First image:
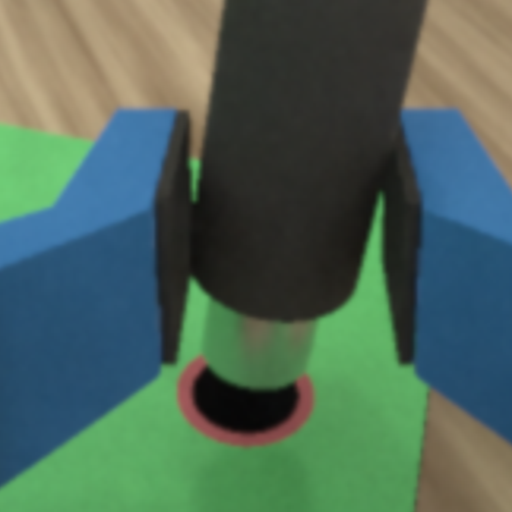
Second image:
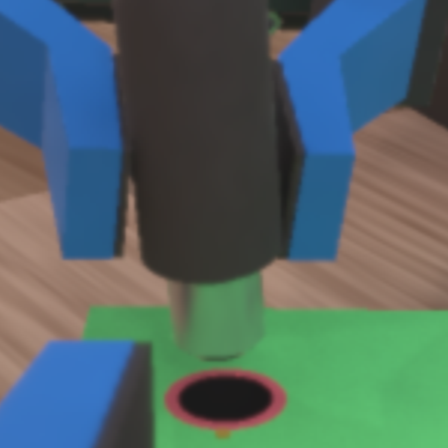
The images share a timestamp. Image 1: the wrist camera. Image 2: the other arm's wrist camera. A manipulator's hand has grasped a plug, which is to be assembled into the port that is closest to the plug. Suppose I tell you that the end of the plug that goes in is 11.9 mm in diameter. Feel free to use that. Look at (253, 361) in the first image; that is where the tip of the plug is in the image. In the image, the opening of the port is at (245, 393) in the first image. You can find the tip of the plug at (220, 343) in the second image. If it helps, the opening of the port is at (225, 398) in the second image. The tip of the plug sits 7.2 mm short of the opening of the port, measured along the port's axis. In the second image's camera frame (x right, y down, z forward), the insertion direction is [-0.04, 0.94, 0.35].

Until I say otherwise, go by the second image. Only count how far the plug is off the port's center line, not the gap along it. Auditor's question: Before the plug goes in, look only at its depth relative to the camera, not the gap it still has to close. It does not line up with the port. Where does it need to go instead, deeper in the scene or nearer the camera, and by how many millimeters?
Nearer the camera, 1.3 mm

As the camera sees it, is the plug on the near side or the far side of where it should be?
the far side

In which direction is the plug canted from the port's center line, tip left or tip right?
Right

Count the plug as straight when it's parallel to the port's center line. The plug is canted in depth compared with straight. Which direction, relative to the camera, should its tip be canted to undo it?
Toward the camera

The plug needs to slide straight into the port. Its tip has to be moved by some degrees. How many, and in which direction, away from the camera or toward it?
5 degrees, toward the camera.

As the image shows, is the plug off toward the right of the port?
No

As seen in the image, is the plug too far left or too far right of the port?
Too far left
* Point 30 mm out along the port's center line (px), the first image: (259, 195)
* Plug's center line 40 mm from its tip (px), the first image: (317, 41)
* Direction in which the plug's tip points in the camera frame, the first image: [-0.16, 0.90, 0.40]
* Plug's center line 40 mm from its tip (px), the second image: (194, 53)
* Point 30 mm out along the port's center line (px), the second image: (227, 182)
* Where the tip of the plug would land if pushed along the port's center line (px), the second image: (219, 393)
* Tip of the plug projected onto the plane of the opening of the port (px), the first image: (250, 402)

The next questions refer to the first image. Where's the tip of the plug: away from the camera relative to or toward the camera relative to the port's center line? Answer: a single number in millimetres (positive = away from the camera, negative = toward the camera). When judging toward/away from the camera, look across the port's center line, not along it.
-1.3

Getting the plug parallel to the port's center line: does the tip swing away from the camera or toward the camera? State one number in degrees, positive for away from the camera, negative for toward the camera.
+4

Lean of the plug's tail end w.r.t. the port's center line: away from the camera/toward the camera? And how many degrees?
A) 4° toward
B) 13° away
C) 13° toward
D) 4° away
D
